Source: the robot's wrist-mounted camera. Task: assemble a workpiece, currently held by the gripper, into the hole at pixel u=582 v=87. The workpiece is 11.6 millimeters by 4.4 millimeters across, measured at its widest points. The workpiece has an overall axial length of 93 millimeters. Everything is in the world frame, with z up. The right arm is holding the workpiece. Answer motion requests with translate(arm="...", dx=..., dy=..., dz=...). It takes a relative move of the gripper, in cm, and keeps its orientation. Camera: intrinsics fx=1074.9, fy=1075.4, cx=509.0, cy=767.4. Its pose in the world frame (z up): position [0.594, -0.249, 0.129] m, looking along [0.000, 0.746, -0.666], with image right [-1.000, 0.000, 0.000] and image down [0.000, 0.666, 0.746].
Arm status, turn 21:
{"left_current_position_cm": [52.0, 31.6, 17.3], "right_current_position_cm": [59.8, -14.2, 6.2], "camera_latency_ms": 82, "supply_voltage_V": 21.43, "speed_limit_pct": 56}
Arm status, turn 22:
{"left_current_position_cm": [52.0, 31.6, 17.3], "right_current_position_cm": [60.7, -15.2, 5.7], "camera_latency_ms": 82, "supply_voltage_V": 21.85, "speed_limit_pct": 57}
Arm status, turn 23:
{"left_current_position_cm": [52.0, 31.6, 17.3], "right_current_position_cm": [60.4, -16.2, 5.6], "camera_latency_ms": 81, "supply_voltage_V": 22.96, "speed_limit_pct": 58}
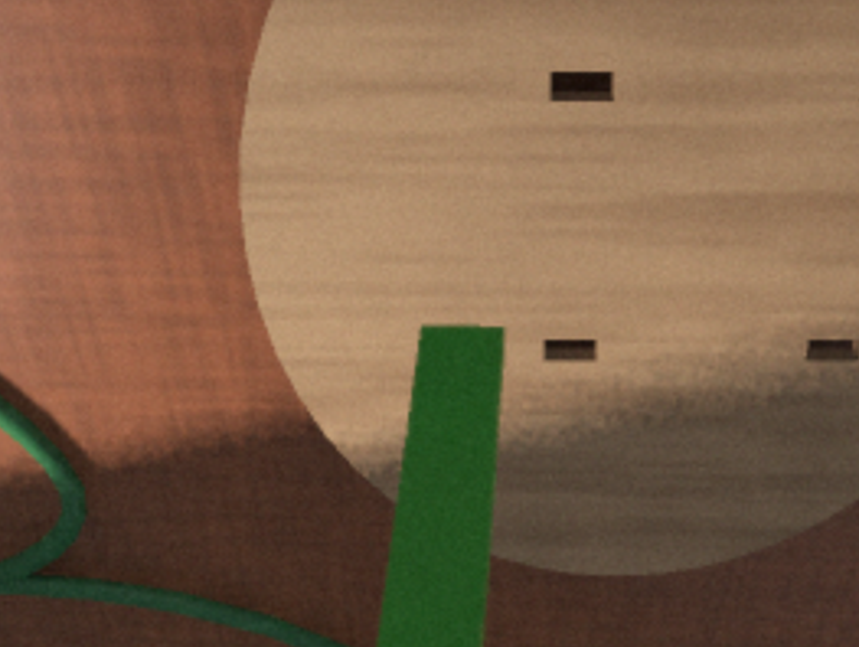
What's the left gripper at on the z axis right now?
17.3

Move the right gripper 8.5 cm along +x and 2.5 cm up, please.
translate(arm="right", dx=8.5, dy=0.0, dz=2.5)

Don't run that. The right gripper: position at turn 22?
[60.7, -15.2, 5.7]
